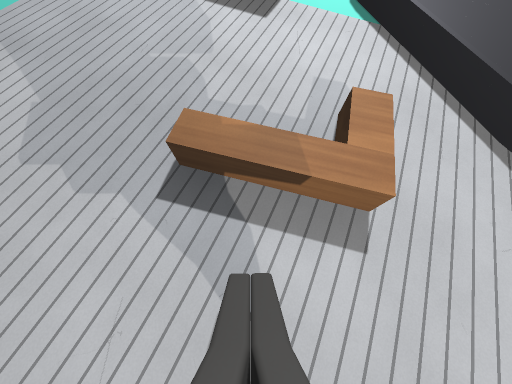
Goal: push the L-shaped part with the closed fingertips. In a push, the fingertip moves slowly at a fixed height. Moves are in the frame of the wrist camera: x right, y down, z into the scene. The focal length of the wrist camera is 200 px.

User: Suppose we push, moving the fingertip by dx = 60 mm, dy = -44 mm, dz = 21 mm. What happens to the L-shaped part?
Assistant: It slides, and turns counterclockwise by about 15° (seen from above).

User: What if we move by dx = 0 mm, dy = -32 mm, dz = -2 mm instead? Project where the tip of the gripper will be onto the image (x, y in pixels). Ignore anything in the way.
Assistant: (250, 214)
